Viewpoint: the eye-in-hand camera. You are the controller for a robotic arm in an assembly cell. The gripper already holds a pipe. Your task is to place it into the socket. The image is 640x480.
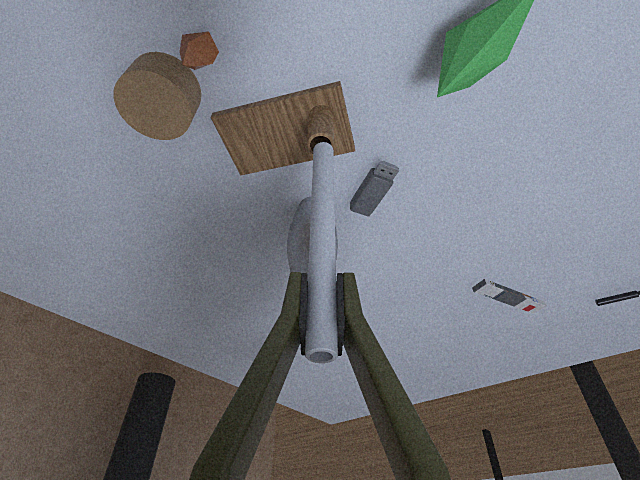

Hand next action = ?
Shift the pipe 1.4 mm to the left and 0.5 mm toward the viewer. Then guide it straight in.
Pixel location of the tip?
[323, 150]
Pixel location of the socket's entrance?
[320, 145]
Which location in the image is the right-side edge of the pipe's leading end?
[333, 150]
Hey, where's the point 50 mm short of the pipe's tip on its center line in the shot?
[322, 218]
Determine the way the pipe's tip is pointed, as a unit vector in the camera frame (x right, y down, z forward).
[0.01, -0.73, 0.68]
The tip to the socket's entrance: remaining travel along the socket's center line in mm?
4.2 mm
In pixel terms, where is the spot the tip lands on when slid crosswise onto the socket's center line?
[320, 149]
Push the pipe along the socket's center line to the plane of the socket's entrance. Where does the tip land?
[323, 146]
